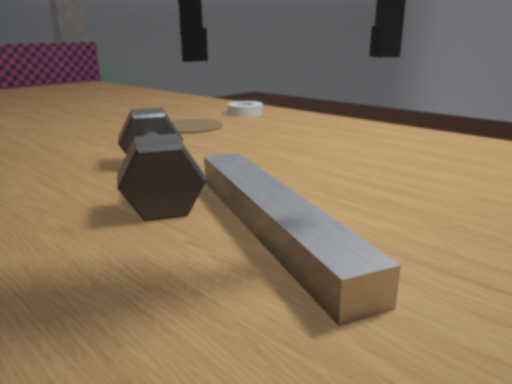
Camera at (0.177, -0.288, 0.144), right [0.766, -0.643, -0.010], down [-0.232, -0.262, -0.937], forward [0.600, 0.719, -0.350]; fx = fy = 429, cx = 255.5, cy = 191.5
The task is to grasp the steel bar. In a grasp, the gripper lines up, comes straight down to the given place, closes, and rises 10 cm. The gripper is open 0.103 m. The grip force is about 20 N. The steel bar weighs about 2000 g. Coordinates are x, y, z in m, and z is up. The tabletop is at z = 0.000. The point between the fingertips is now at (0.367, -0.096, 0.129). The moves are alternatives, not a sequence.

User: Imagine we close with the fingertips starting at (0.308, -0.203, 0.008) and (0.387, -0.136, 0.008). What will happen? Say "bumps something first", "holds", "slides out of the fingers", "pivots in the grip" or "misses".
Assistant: slides out of the fingers

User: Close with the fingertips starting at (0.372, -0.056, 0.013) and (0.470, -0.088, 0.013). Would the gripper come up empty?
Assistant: Yes

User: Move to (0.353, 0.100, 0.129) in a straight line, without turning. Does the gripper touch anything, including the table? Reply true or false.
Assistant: false
